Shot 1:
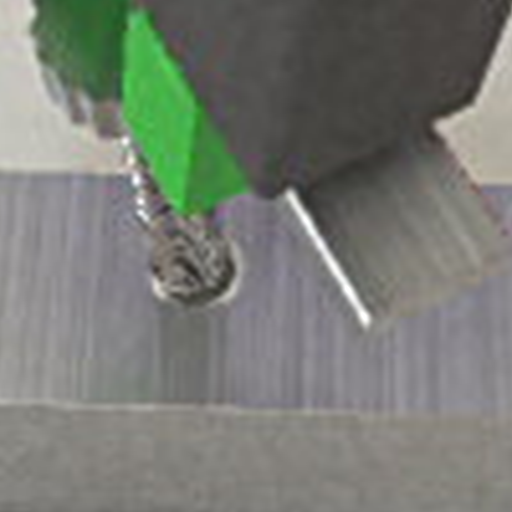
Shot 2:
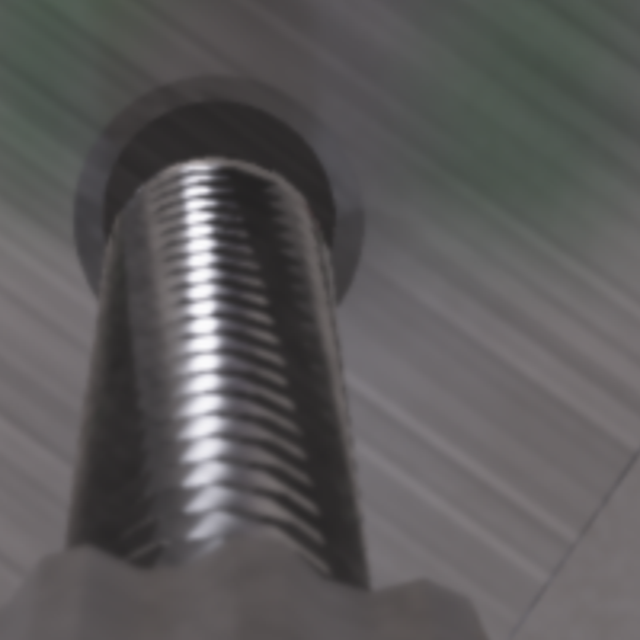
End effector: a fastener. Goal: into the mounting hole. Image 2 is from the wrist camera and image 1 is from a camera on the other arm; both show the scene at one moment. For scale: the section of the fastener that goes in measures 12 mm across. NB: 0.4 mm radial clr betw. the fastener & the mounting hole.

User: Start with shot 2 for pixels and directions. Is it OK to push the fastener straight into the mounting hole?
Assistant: Not yet. Tilt the fastener's rear end 5° toward the top of the picture, pivoting on its tip. Move the fastener 1.4 mm toward the top of the picture. Then guide it straight in.

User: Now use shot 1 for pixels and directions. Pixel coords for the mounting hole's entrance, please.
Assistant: (195, 267)

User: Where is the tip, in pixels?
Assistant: (188, 262)

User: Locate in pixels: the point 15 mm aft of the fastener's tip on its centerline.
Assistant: (179, 219)

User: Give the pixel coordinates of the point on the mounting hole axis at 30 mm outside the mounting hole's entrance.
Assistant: (191, 165)

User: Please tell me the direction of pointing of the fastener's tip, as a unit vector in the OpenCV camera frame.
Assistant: [0.03, 0.44, 0.90]

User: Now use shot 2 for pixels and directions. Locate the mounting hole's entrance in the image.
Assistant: (218, 221)

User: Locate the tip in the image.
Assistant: (217, 260)

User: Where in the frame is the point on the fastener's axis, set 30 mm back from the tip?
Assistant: (215, 509)

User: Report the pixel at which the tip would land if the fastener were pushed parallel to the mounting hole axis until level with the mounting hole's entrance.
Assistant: (219, 247)

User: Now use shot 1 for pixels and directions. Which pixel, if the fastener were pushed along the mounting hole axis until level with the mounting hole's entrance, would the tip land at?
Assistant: (188, 271)
